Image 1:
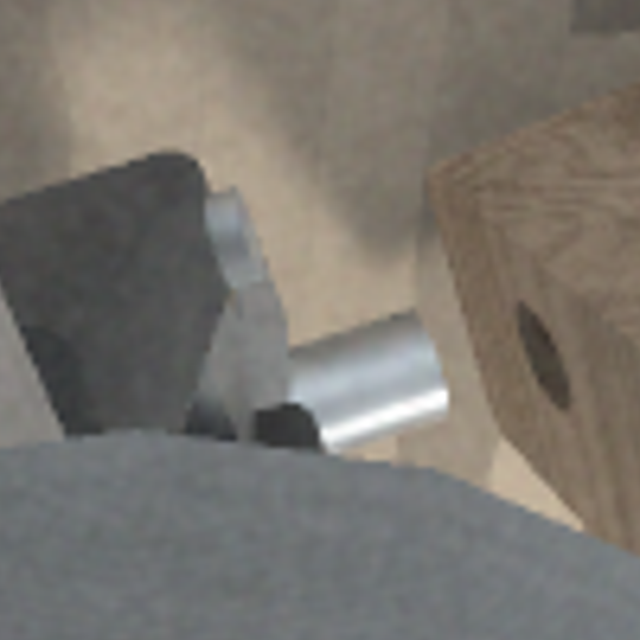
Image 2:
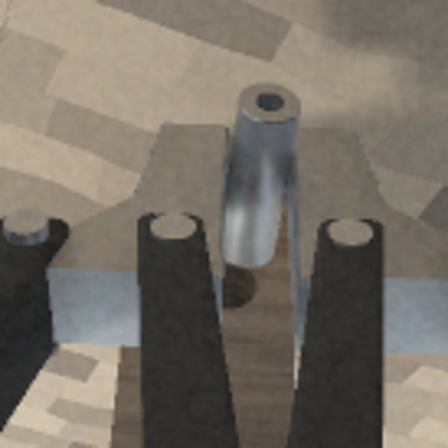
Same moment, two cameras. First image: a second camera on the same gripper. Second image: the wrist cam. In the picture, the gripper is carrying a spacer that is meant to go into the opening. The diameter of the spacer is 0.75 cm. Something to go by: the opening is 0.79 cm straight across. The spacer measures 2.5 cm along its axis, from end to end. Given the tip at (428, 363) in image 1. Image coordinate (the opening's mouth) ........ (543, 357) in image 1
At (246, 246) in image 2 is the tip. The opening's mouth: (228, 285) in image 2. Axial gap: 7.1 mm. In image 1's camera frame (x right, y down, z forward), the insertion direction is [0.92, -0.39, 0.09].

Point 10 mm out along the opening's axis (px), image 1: (404, 417)
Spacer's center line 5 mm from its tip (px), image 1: (355, 387)
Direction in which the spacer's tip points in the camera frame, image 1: [0.95, -0.31, 0.05]
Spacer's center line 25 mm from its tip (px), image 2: (269, 102)
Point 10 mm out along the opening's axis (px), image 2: (231, 240)
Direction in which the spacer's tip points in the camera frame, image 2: [-0.10, 0.74, 0.67]
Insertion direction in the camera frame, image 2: [-0.04, 0.69, 0.72]
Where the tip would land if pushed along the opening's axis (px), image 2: (244, 278)
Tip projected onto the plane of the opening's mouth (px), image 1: (527, 321)

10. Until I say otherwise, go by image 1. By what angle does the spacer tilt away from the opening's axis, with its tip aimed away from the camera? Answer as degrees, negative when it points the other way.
-2

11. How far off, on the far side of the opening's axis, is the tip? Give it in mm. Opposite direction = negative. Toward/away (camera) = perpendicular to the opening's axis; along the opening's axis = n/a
0.1

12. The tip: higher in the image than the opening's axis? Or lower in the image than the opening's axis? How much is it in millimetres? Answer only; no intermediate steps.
Higher, 2.6 mm

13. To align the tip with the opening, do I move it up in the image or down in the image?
Down
